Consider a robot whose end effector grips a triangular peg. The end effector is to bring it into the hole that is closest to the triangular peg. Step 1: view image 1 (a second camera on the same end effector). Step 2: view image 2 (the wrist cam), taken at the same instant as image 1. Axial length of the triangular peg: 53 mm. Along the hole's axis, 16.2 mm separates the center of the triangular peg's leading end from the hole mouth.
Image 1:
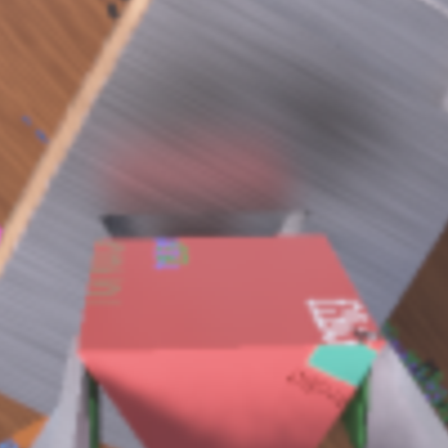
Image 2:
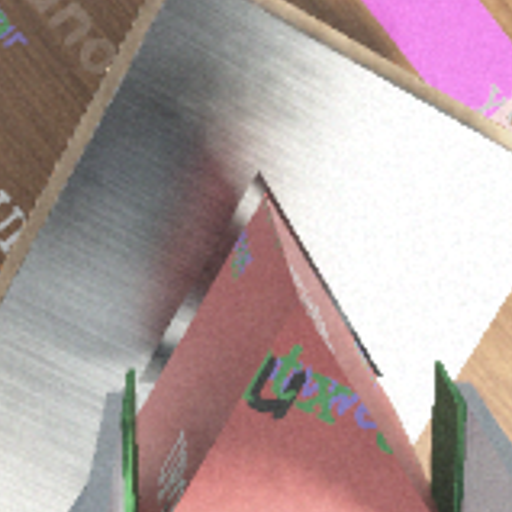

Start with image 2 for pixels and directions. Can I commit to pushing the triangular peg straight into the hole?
Yes. It's lined up and straight, so guide it straight in.
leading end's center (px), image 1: (210, 300)
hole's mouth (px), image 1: (205, 272)
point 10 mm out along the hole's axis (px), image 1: (208, 289)
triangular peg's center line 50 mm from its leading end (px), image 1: (231, 418)
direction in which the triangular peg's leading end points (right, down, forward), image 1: [-0.07, -0.24, 0.97]
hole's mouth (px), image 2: (260, 311)
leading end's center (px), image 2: (266, 344)
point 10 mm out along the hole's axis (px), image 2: (263, 331)
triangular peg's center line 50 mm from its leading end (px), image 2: (296, 488)
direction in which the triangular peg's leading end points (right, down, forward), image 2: [-0.09, -0.25, 0.96]
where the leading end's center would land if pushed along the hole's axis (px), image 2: (260, 311)
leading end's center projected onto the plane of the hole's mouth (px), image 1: (205, 272)
